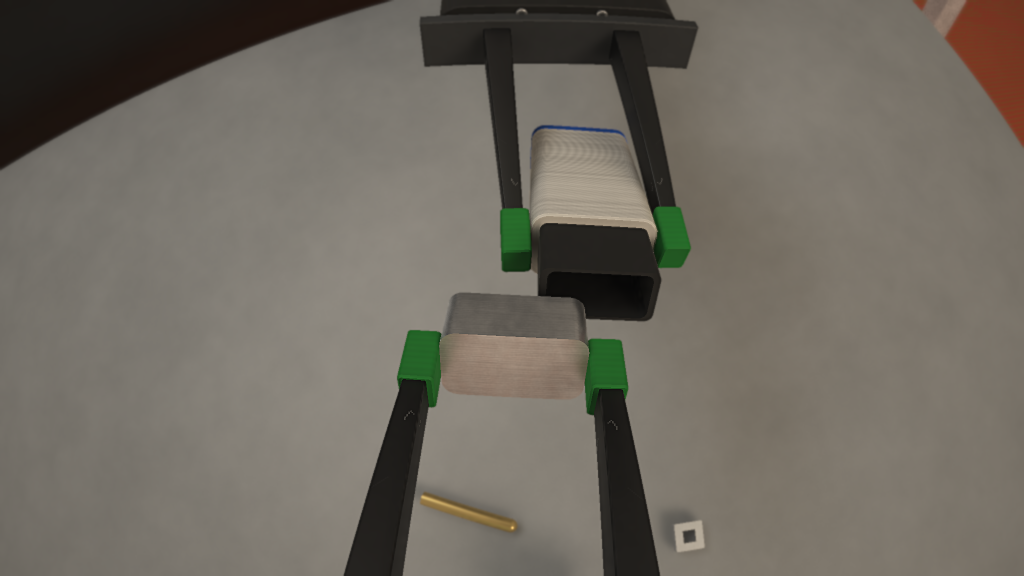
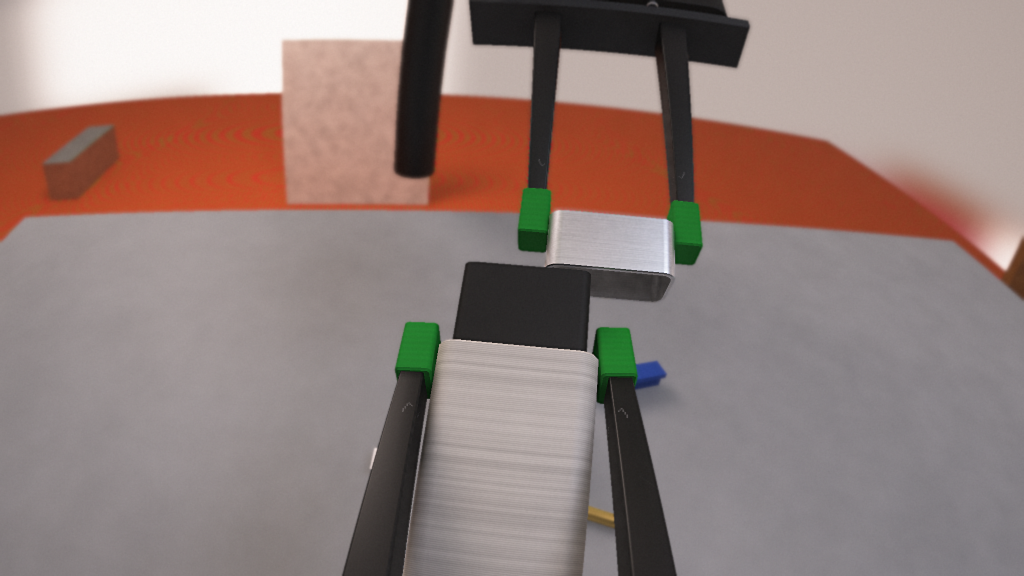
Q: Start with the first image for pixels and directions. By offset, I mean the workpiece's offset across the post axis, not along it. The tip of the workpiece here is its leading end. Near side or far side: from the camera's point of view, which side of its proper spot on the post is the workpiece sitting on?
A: Far side

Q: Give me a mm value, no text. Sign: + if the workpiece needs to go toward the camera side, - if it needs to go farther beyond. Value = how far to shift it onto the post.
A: 5

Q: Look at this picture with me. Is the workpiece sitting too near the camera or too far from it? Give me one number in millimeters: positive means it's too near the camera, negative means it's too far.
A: -5 mm

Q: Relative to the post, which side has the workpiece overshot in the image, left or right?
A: Left

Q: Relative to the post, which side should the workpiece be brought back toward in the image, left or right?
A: Right

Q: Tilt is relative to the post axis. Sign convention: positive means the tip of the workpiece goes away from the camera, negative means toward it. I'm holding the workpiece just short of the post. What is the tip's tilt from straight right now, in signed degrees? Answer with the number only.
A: 3

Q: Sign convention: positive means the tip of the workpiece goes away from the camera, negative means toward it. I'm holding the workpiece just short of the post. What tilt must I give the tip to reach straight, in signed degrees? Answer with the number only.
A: -3
